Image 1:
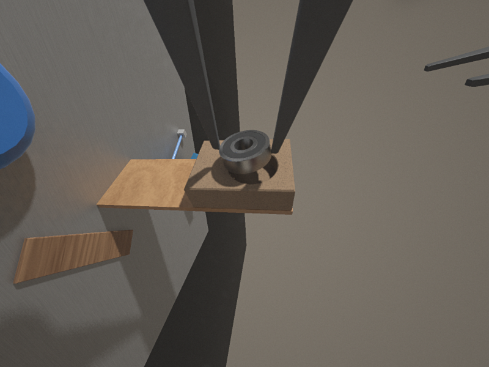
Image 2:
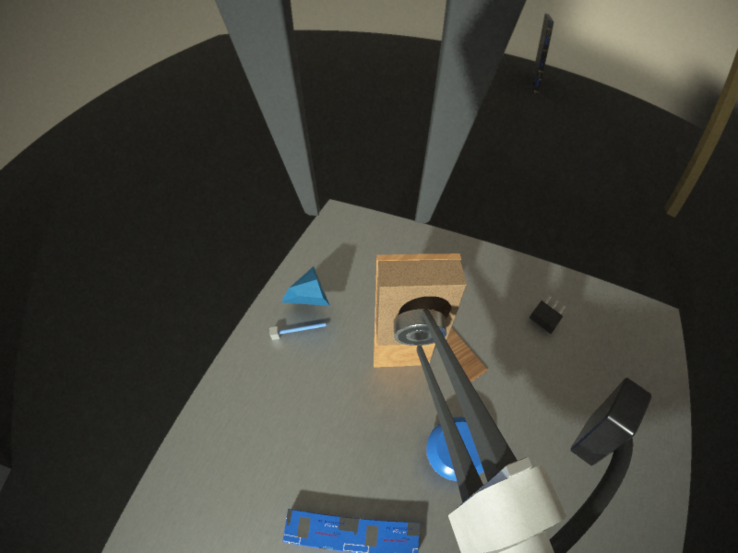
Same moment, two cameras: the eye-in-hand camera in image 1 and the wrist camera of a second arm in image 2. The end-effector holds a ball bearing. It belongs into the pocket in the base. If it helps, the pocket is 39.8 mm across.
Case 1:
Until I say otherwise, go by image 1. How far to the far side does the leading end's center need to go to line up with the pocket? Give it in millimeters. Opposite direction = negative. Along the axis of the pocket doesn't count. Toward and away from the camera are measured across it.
-5.2
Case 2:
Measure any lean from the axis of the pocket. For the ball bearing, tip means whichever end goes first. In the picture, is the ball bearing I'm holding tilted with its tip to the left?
No
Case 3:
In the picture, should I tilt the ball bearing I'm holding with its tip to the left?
Yes
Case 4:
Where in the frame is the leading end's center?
[246, 156]
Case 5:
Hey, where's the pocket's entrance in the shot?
[252, 164]
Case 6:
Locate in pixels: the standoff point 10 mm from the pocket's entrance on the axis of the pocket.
[251, 155]
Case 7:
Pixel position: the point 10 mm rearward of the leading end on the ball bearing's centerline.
[244, 146]
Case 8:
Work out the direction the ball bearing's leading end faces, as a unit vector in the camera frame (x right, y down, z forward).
[0.21, 0.68, 0.71]
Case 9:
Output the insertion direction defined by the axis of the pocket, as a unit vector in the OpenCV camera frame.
[0.10, 0.65, 0.75]
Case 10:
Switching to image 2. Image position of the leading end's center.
[419, 321]
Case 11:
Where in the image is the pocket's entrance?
[425, 312]
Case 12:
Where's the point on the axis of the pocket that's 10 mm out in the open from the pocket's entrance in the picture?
[426, 323]
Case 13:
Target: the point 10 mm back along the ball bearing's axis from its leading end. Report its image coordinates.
[420, 333]
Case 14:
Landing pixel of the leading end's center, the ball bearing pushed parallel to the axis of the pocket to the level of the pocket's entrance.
[418, 316]
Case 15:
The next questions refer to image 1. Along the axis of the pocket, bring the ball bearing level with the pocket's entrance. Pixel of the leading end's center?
[247, 161]
